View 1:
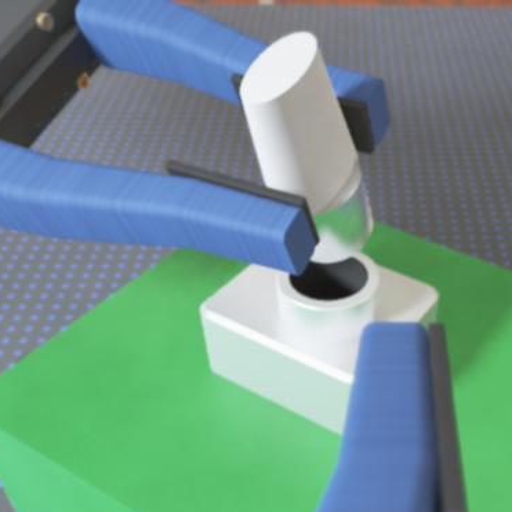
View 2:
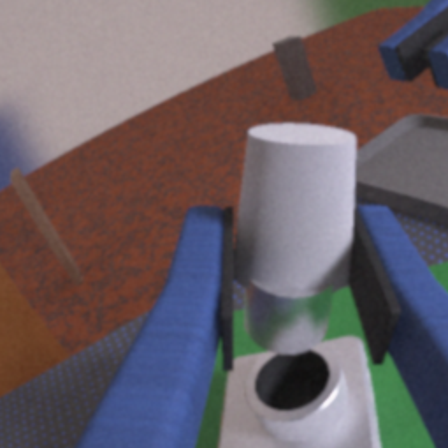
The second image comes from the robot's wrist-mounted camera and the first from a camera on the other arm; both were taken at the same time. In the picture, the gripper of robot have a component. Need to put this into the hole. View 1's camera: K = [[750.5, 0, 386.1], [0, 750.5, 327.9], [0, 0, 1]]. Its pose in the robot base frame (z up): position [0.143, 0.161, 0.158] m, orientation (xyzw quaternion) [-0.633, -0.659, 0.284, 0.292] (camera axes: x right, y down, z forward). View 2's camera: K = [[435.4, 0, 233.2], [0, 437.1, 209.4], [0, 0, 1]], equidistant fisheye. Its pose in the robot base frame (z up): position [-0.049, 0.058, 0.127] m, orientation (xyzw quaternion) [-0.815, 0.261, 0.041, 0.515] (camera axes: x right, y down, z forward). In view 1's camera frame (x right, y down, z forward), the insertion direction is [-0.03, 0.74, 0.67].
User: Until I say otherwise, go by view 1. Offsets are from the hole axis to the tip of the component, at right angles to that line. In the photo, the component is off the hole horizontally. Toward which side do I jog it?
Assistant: The left side

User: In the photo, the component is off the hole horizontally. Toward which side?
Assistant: The right side

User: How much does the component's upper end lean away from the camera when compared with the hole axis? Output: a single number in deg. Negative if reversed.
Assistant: -17

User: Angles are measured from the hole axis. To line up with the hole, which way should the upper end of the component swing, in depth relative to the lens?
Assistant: Away from the lens

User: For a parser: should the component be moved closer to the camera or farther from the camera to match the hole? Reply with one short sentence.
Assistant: It should be moved farther from the camera.

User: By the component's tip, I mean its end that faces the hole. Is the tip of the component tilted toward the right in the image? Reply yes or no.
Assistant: yes

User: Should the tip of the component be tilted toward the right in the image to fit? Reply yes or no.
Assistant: no

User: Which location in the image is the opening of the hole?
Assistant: (328, 275)

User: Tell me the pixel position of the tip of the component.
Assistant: (331, 229)

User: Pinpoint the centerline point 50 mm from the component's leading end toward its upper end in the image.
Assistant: (285, 87)

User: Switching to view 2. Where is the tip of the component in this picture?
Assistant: (285, 324)

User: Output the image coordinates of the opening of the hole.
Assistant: (291, 378)

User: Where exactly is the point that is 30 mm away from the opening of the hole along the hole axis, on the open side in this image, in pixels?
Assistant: (262, 311)

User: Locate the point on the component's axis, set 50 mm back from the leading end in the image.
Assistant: (300, 157)

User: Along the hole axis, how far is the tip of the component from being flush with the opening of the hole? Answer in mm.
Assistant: 19.8 mm

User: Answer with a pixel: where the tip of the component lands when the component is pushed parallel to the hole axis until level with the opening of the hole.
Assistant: (302, 366)

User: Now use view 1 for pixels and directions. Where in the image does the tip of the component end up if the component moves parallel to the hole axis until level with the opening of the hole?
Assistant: (333, 286)
